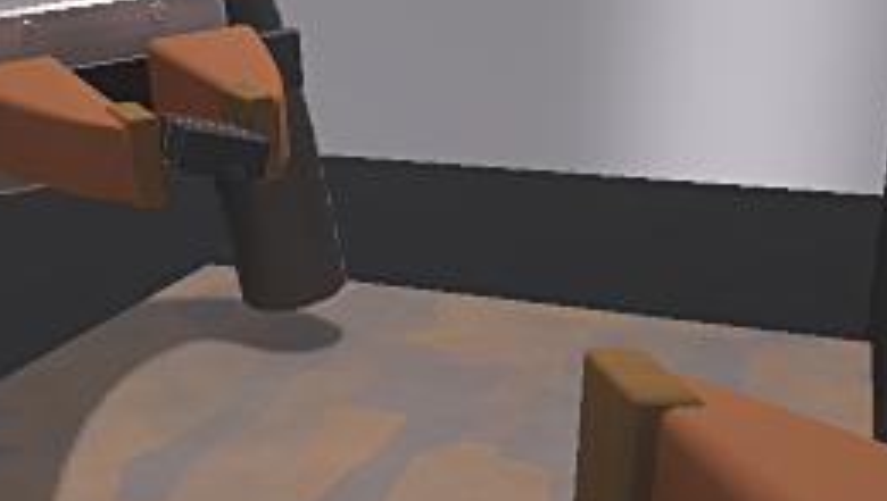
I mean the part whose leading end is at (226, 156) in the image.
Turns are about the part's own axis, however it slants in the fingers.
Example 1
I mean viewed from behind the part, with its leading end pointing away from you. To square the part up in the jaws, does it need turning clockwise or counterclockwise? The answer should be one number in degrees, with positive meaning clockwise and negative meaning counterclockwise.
+19
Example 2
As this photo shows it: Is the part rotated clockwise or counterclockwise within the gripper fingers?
Clockwise
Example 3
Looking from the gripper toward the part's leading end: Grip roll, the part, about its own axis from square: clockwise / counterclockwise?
Counterclockwise
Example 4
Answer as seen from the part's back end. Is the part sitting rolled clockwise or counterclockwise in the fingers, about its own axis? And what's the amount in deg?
Counterclockwise, 19°
